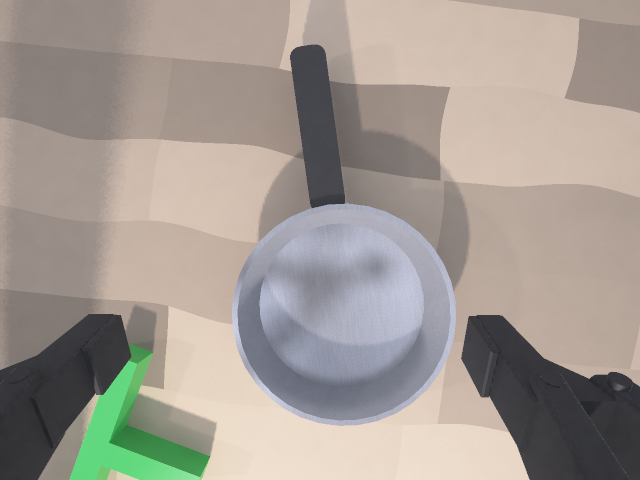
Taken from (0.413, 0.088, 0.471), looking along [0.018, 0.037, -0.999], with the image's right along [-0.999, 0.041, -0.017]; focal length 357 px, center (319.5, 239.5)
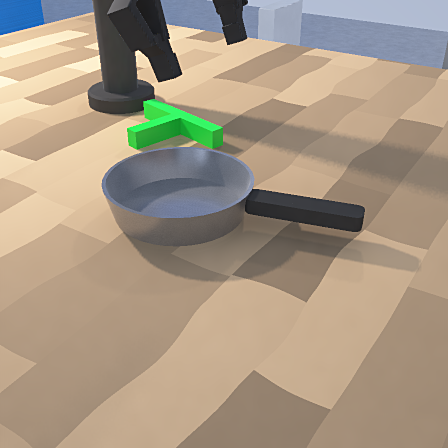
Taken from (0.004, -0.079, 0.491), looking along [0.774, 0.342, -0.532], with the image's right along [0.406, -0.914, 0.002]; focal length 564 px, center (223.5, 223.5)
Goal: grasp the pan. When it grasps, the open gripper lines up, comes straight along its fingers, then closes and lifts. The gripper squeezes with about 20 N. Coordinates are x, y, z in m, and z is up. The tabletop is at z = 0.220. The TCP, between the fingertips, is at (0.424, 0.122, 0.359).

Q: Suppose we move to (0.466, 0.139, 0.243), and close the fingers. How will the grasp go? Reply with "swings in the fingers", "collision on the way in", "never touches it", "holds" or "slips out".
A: swings in the fingers

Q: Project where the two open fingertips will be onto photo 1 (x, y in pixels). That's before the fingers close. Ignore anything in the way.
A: (164, 309) and (329, 310)

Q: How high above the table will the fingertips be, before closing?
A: 0.023 m

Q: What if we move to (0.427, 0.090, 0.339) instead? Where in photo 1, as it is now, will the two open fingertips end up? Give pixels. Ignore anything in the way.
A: (144, 234) and (433, 234)

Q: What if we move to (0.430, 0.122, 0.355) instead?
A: (117, 332) and (441, 333)

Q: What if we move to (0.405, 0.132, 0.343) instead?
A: (206, 346) and (500, 348)

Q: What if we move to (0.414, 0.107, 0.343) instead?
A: (178, 279) and (475, 280)

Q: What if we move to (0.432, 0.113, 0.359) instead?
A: (101, 307) and (438, 308)

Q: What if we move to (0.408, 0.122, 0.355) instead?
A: (181, 330) and (508, 331)
